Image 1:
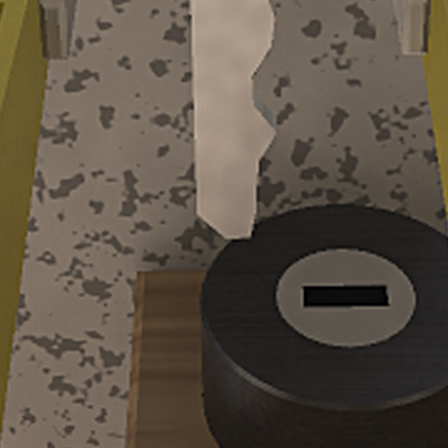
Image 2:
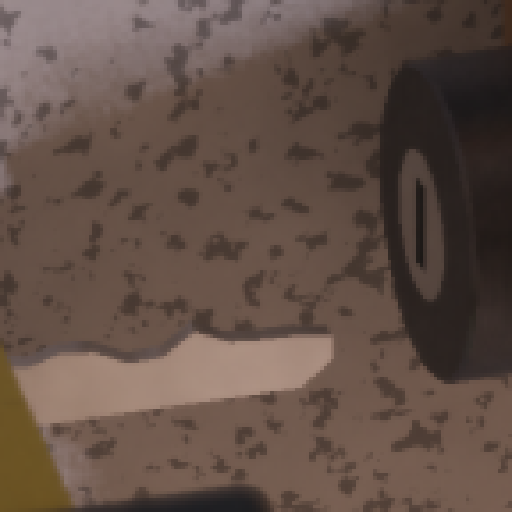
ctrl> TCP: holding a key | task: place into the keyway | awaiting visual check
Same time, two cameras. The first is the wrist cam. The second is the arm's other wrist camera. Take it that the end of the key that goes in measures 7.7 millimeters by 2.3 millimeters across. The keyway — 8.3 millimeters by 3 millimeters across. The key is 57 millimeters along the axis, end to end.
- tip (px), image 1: [237, 230]
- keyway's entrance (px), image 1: [345, 296]
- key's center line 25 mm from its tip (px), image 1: [234, 12]
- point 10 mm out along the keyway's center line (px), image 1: [348, 217]
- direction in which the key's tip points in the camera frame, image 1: [0.01, 0.87, 0.49]
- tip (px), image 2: [329, 341]
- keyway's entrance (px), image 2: [421, 225]
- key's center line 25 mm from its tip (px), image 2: [64, 380]
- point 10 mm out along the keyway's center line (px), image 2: [308, 242]
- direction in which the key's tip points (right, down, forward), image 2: [0.99, -0.14, -0.09]
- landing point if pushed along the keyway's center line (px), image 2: [420, 328]
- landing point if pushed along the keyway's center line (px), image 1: [238, 295]
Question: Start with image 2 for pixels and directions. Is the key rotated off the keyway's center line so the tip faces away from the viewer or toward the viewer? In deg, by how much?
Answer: 0°
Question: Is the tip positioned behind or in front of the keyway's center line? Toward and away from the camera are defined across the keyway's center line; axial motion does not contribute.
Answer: behind
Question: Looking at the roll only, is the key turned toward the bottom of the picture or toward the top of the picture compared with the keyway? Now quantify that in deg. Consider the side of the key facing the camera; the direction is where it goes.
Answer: 0°
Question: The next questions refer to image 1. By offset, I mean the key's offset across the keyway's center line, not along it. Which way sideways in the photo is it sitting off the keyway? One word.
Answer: left
